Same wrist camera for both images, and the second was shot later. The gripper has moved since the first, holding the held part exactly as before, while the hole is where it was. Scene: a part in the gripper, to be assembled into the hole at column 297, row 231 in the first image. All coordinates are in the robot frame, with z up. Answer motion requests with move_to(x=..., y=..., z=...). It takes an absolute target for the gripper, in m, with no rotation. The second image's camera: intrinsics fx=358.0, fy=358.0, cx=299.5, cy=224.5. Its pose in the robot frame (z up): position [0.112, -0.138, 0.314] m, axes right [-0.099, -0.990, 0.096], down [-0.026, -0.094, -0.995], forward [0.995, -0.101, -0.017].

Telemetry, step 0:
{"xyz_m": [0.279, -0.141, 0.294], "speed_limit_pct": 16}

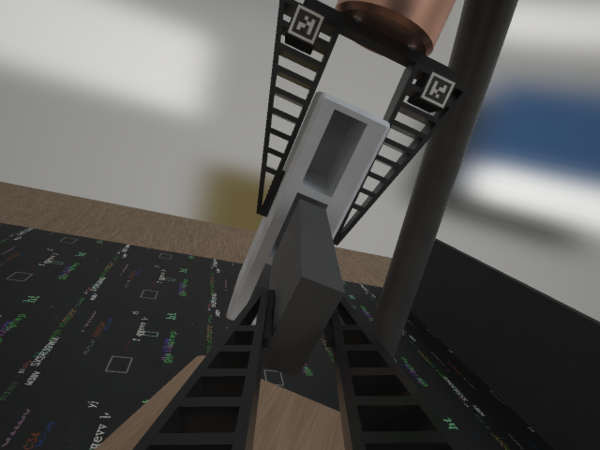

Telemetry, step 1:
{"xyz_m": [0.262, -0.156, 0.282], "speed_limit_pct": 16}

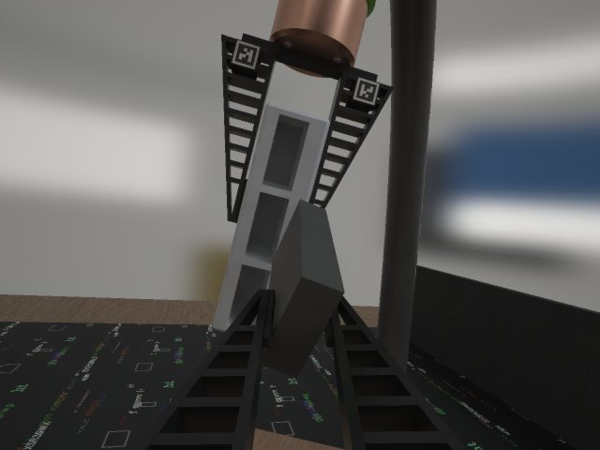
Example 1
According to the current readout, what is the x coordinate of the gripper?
0.262 m

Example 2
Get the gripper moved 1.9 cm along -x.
move_to(x=0.243, y=-0.156, z=0.282)
